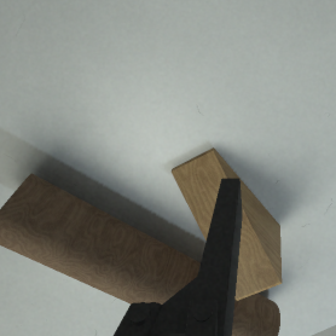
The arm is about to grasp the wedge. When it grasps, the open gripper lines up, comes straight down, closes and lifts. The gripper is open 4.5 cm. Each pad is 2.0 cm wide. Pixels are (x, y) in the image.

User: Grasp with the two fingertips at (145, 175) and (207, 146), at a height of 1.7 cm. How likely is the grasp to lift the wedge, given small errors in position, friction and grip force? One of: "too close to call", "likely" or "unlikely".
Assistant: unlikely
